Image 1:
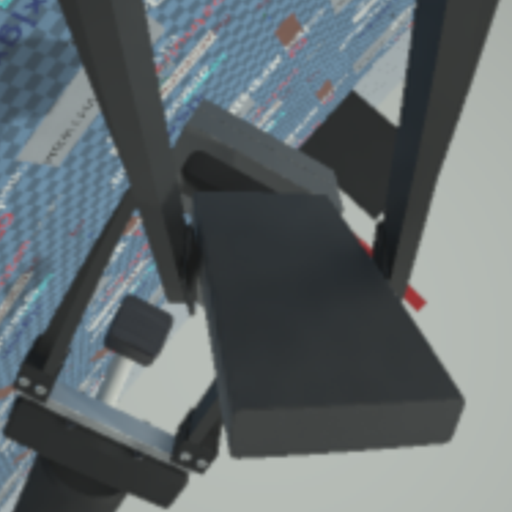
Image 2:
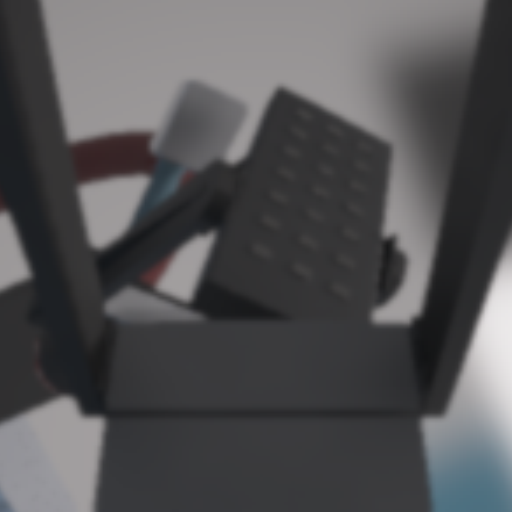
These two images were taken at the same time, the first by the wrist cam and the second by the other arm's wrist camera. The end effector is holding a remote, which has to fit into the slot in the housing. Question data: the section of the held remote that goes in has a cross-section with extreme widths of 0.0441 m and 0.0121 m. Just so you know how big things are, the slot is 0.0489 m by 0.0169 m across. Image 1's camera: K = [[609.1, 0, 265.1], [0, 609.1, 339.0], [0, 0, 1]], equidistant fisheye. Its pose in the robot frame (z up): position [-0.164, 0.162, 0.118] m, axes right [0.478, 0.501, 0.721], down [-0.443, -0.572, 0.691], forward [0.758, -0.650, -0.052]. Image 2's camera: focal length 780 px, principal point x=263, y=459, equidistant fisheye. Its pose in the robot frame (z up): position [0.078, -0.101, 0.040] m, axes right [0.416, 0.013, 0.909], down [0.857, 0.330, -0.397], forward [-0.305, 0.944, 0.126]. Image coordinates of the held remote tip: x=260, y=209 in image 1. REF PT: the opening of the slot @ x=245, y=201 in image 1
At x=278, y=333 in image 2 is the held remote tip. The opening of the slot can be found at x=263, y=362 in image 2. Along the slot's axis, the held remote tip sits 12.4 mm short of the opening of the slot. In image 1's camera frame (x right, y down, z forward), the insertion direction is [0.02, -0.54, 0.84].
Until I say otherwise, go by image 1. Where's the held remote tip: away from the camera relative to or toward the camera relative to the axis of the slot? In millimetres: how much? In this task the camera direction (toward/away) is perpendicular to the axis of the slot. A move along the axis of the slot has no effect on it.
Toward, 2 mm
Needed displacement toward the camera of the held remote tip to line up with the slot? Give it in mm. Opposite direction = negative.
-2
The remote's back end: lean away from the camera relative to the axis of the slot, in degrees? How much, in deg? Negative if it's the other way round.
0.6
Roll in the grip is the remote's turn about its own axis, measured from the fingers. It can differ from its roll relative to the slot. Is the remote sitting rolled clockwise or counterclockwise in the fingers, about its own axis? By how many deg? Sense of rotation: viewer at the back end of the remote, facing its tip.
Clockwise, 7.0 degrees
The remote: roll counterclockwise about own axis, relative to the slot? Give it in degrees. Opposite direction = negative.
25.4
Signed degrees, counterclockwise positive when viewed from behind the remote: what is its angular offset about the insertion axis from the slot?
+25.4
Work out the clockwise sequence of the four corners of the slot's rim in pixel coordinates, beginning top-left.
x=193, y=145, x=320, y=216, x=294, y=254, x=170, y=187
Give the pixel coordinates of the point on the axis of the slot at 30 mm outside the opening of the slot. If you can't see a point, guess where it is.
x=240, y=236
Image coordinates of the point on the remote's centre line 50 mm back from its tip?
x=293, y=286
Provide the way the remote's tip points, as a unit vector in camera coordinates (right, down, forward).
[-0.17, -0.56, 0.81]
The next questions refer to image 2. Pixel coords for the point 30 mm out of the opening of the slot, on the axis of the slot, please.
x=263, y=269
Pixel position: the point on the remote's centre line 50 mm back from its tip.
x=308, y=213
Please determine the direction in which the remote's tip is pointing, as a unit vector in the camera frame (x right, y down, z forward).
[-0.18, 0.79, -0.58]
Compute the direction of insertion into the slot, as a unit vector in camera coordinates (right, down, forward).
[0.00, 0.85, -0.53]
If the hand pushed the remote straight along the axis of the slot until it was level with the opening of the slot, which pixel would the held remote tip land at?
x=279, y=373
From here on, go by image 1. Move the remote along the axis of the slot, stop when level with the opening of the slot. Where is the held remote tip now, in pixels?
x=261, y=196
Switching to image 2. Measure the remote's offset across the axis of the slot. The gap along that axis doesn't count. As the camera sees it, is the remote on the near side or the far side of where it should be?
the far side
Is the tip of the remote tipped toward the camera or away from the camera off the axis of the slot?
Toward
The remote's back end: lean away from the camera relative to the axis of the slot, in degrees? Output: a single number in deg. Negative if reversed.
4.1
